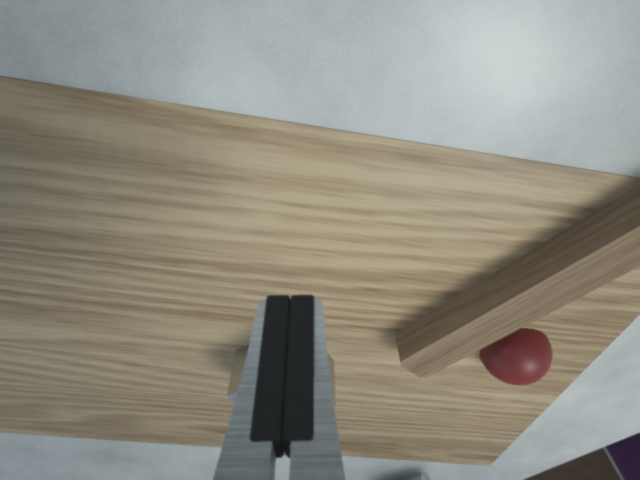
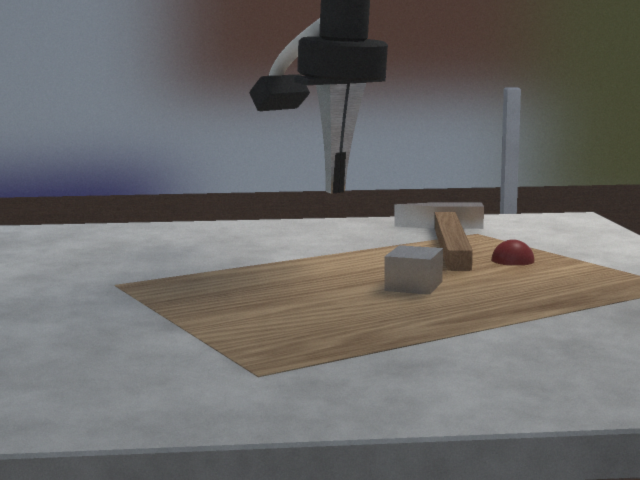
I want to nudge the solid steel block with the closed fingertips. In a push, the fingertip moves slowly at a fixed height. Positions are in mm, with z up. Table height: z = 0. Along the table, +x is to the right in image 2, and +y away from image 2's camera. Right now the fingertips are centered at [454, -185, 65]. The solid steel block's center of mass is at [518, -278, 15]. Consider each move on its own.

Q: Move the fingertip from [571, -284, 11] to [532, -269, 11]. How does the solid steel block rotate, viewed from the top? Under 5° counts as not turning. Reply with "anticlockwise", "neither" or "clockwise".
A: anticlockwise

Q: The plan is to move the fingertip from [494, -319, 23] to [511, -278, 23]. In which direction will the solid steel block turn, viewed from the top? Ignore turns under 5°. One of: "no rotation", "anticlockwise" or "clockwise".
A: clockwise

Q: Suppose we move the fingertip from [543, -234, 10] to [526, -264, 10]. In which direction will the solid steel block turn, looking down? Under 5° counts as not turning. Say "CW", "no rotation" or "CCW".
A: no rotation
